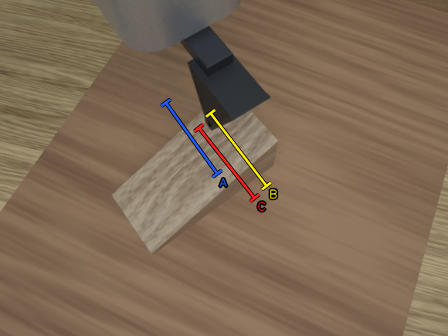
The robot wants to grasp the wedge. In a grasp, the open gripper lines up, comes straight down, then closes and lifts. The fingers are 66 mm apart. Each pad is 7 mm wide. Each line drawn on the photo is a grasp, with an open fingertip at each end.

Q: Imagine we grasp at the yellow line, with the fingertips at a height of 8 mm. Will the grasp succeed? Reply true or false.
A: true
